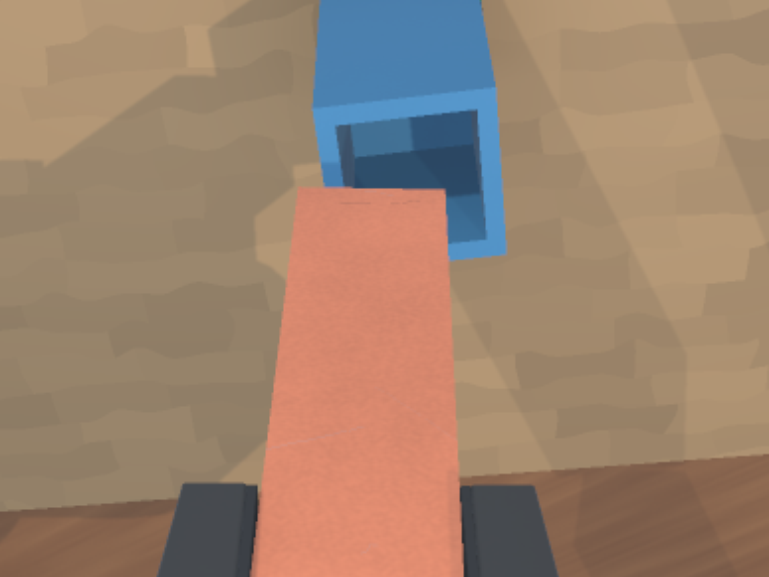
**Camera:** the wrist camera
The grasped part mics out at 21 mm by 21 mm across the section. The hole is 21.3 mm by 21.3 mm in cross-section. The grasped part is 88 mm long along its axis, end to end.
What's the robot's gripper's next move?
Twist the grasped part 7 degrees counterclockwise, as seen from its tail end. Shift the grasped part 6.7 mm right and 3.5 mm towards the camera. Then guide it straight in.
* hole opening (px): (413, 184)
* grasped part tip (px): (371, 254)
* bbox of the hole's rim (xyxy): [335, 109, 486, 254]
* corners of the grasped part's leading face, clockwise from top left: (298, 186), (445, 189), (439, 317), (301, 315)
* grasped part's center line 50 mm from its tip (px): (363, 457)
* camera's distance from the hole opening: 22.6 cm
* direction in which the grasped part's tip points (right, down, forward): [0.01, -0.66, 0.75]
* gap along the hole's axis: 15.6 mm
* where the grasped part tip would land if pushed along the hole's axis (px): (370, 206)
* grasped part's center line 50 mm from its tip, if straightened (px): (372, 452)
